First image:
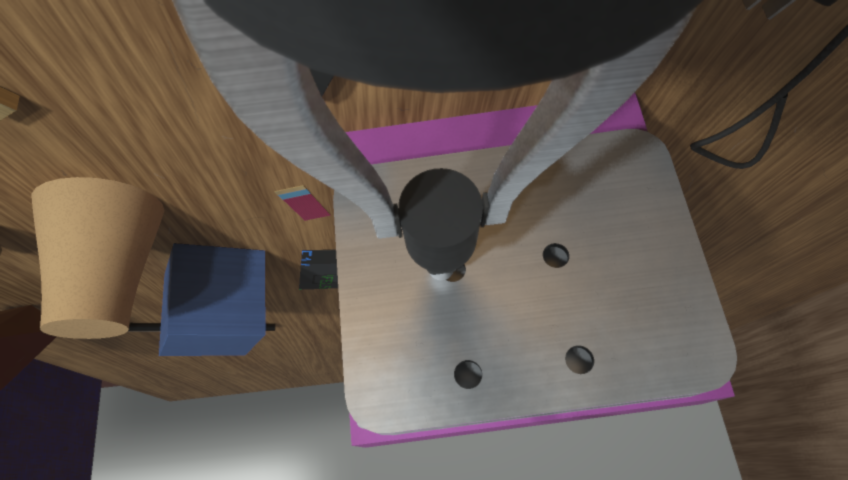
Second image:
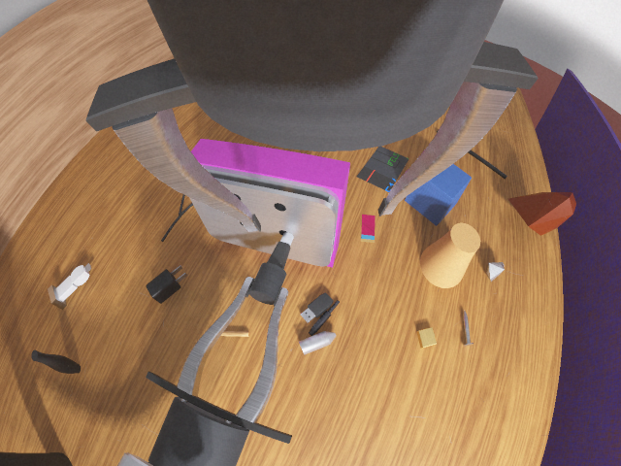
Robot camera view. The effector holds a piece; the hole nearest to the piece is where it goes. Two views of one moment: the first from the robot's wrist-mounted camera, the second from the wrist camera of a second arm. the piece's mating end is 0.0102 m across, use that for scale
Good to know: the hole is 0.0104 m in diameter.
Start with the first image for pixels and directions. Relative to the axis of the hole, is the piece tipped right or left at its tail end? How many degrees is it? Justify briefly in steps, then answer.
Tip at (441, 268)
50 mm back along its center line: (440, 226)
If it were straight, that would be at (434, 214)
The difference has a component of 5.0 px right
At about 3.25 px/mm, that's 5.0 / 3.25 = 1.5 mm
Its tail end leans asin(1.5 / 50) = 2° that way, so its tip points left
So: 2° right
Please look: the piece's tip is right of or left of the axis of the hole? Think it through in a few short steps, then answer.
Tip at (441, 268), hole at (452, 269)
Gap along the axis ≈ 0.5 mm
Pushed straight in, it lands at (441, 268)
Its miss has a component of 11.4 px left
Scale that way ≈ 2.54 px/mm
Offset = 11.4 / 2.54 = 4.5 mm
So: Left
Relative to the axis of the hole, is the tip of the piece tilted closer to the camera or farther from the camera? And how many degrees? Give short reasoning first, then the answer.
Tip at (441, 268)
50 mm back along its center line: (440, 226)
If it were straight, that would be at (434, 214)
The difference has a component of 11.7 px closer to the camera
At about 2.96 px/mm, that's 11.7 / 2.96 = 4.0 mm
Its tail end leans asin(4.0 / 50) = 5° that way, so its tip points farther from the camera
So: 5° farther
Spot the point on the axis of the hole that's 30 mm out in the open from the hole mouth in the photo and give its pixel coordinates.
(450, 240)
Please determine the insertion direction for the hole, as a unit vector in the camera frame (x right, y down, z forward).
[0.07, 0.38, 0.92]
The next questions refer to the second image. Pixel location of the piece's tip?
(288, 235)
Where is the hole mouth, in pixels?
(284, 233)
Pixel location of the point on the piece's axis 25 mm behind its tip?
(279, 257)
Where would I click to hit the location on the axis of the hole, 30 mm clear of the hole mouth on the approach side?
(273, 261)
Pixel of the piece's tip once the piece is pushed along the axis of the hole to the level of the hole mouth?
(288, 235)
